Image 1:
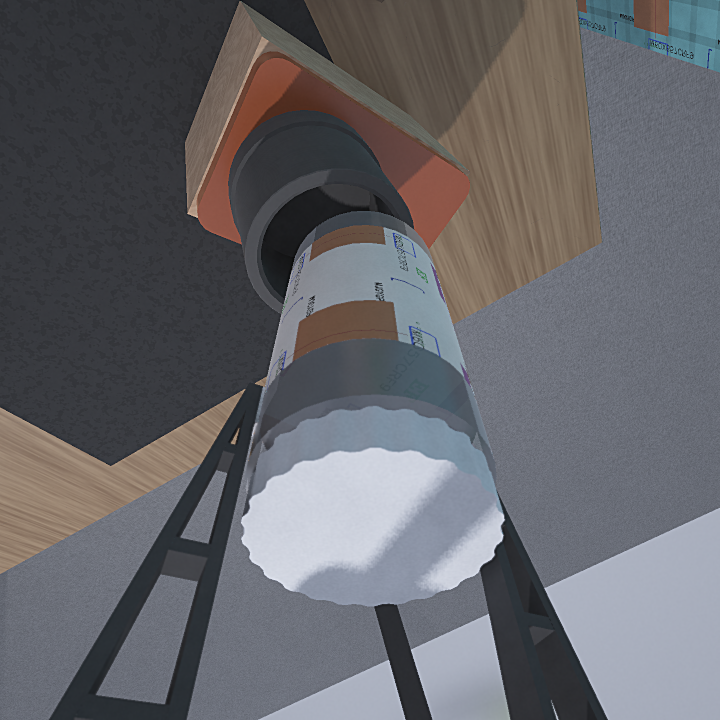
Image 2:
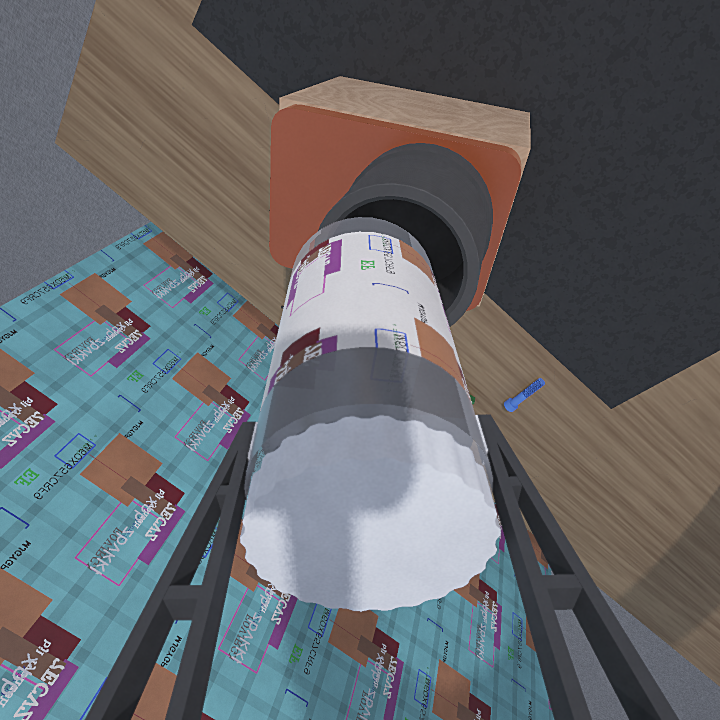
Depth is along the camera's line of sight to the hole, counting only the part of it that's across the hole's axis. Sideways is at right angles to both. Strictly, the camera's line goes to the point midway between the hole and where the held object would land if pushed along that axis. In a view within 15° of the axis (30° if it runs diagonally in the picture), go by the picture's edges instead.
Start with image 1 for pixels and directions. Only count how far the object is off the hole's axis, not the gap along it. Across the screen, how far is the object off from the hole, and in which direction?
7.6 mm to the right

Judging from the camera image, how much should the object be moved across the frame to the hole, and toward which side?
7.6 mm toward the left

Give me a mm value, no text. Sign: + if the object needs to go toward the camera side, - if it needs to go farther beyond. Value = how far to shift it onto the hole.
7.0

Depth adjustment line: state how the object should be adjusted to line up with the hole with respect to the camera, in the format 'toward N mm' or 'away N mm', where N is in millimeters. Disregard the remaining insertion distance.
toward 7.0 mm

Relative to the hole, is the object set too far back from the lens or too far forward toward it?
Too far back from the lens, 7.0 mm.

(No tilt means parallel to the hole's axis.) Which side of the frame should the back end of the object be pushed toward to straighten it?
Right

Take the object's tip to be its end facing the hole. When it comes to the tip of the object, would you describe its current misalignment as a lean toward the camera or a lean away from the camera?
Away
